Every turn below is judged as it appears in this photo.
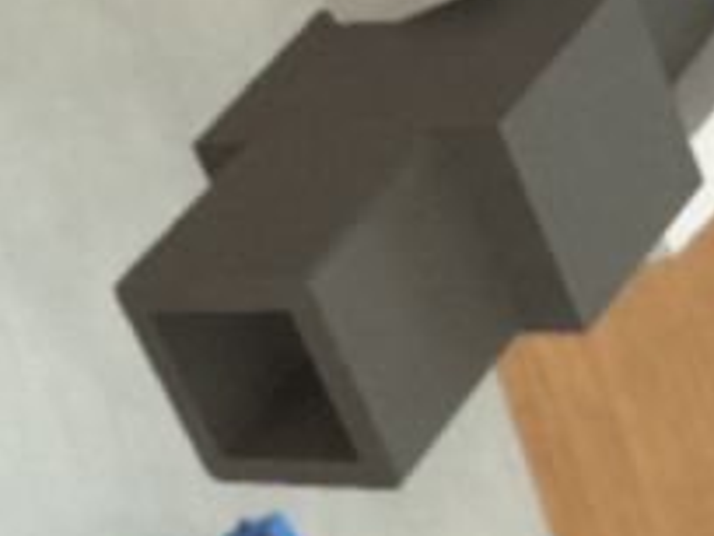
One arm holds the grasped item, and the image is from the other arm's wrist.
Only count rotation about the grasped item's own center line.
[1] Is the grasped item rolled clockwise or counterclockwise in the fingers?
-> Clockwise
